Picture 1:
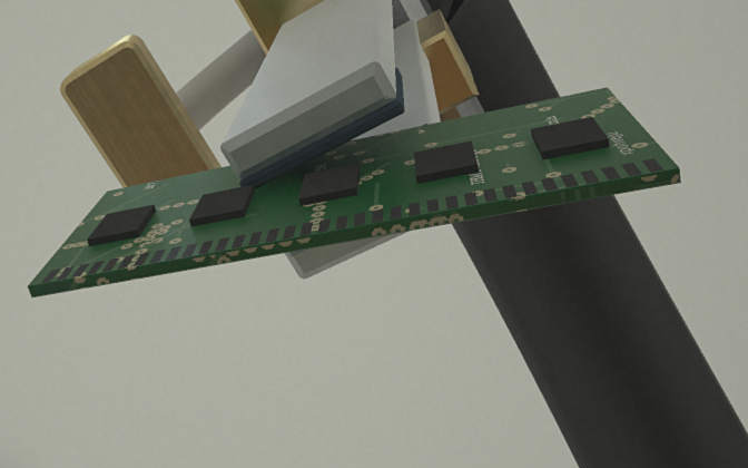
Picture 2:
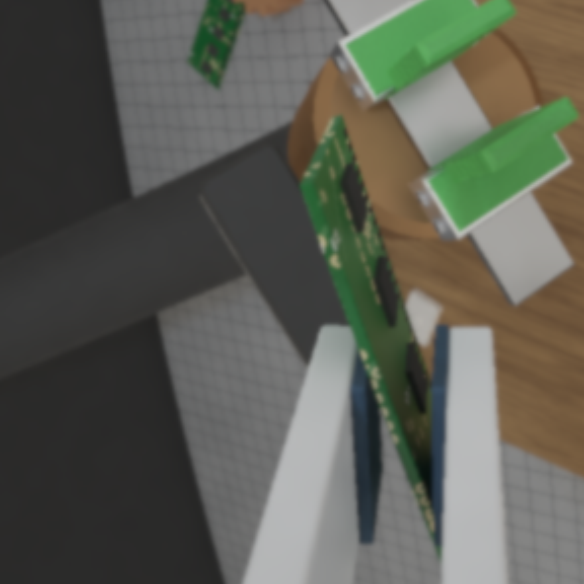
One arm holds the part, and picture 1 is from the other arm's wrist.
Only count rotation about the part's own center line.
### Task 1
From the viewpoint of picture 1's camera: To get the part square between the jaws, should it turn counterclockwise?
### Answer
yes

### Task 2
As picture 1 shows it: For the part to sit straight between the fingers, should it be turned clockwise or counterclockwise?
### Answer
counterclockwise

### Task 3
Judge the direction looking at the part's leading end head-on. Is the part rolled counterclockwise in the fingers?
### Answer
no
